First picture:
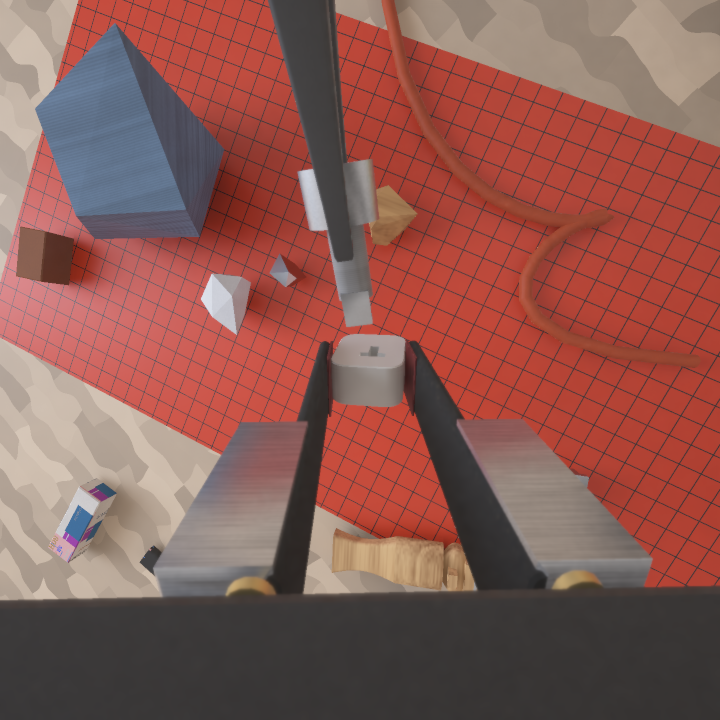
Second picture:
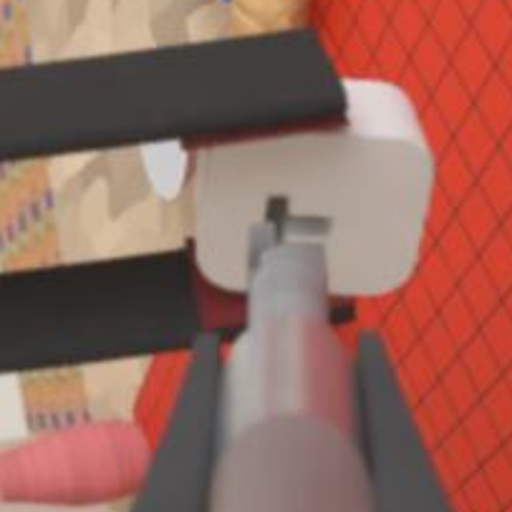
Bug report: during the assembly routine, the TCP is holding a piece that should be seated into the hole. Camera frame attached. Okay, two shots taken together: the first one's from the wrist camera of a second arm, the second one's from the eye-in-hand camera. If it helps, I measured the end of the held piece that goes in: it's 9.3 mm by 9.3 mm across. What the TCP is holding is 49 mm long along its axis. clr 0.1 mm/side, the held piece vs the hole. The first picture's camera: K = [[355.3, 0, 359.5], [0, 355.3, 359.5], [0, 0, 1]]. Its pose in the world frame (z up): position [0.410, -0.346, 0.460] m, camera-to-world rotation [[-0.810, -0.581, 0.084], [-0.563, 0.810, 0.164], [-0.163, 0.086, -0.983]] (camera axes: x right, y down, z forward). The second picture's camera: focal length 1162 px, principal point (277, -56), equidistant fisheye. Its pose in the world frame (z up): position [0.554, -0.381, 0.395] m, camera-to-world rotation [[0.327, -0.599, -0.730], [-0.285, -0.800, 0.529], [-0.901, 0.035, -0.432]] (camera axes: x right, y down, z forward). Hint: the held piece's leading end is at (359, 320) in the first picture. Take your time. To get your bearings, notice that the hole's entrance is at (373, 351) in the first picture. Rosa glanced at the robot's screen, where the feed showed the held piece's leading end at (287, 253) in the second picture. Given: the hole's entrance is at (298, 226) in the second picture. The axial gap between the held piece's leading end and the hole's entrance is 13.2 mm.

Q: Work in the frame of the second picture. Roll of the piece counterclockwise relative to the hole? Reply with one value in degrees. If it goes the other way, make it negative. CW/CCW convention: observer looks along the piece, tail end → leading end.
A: 7
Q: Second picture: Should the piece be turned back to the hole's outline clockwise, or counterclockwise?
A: clockwise
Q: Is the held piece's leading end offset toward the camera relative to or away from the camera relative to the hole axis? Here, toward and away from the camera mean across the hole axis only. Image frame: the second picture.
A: Toward
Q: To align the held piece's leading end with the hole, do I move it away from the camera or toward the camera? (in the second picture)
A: Away
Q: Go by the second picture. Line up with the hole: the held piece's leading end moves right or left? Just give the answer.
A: Right
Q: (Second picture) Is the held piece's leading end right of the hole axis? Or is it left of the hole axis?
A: Left
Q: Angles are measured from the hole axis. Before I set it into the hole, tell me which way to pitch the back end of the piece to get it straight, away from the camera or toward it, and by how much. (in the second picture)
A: Away from the camera by 8°
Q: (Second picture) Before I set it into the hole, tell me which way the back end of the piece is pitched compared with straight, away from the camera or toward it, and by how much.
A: Toward the camera by 8°
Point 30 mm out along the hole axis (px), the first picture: (373, 271)
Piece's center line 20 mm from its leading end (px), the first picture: (350, 265)
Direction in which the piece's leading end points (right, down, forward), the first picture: [0.15, 0.86, 0.49]
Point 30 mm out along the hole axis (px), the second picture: (323, 368)
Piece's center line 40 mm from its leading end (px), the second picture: (290, 448)
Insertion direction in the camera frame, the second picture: [-0.08, -0.34, 0.94]
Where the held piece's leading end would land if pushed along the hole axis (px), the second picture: (278, 197)
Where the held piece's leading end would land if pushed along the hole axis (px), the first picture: (360, 354)
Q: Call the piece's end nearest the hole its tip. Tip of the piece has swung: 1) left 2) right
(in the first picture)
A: 2
